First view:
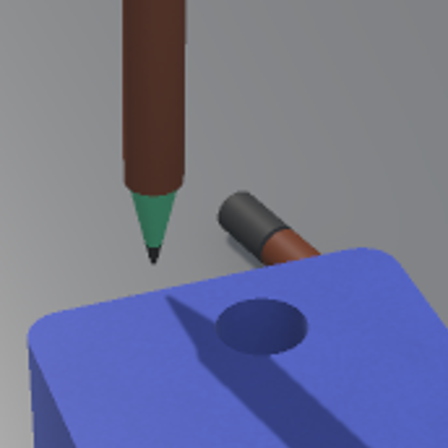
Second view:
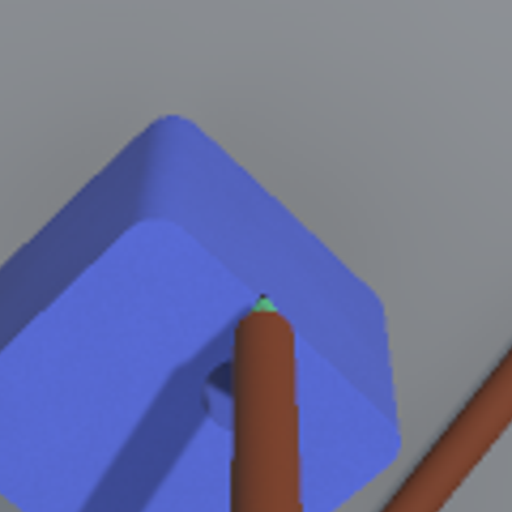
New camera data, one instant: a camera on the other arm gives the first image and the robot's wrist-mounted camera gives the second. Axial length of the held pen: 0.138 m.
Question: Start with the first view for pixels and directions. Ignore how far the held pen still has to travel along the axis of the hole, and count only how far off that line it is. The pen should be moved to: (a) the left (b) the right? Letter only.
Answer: b

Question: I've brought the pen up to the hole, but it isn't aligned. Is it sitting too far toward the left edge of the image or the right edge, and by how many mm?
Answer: The left edge, 12.8 mm

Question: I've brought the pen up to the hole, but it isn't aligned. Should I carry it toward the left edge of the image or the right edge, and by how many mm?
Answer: The right edge, 12.8 mm

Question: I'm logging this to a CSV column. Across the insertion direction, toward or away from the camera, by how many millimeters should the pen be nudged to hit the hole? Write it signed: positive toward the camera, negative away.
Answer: 8.8
